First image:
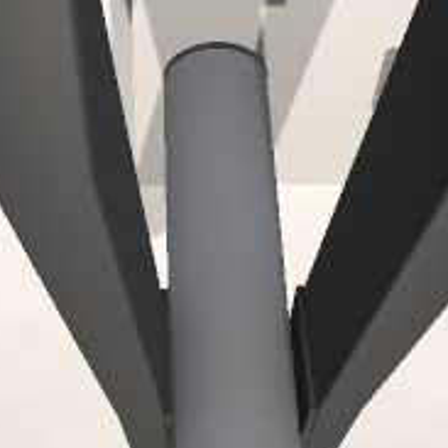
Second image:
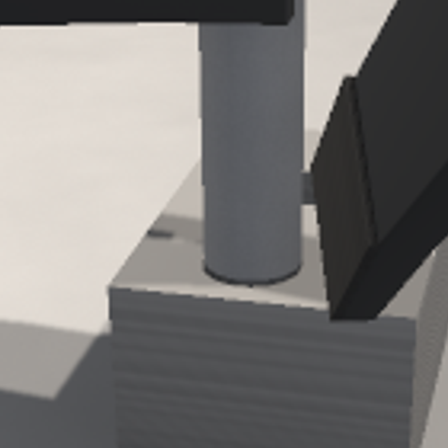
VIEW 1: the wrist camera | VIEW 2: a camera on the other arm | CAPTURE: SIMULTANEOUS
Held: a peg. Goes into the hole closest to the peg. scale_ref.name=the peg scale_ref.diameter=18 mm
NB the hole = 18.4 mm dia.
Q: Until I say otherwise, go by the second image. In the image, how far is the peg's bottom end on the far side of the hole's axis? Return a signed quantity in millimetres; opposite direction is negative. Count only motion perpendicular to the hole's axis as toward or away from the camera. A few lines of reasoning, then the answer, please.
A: The second image: tip at (252, 263), hole at (252, 264)
The first image: tip at (215, 79), hole at (215, 77)
Let g be the gap along the axis, d the offset away from the second image's camera, and s the offset to the right in the second image
s ≈ 0.2 mm
In the second image it looks 0.2 mm out along the axis: 0.9 g + 0.44 d = 0.2
In the first image it looks 0.0 mm across the axis (right is positive): 0.99 d + 0.15 s = 0.0
Solving: g = 0.2 mm, d = 0.0 mm
=> 0.0
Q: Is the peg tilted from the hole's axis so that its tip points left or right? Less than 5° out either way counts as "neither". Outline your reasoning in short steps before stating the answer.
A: Tip at (252, 263)
30 mm back along its center line: (252, 109)
If it were straight, that would be at (251, 109)
The difference has a component of 0.5 px right
At about 5.74 px/mm, that's 0.5 / 5.74 = 0.1 mm
Its rear end leans asin(0.1 / 30) = 0° that way
=> neither
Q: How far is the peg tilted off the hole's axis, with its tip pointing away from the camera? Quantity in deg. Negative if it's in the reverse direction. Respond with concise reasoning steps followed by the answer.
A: If it were straight, the peg would be seen about 64° from end-on
It's seen about 64° from end-on
Its rear end leans 64 - 64 = 0°
=> 0
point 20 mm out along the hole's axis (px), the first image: (220, 166)
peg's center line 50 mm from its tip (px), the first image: (229, 328)
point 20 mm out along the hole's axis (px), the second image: (251, 163)
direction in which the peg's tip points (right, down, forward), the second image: [0.02, 0.88, 0.47]
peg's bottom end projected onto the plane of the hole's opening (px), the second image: (252, 264)
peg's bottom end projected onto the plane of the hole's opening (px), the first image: (215, 78)
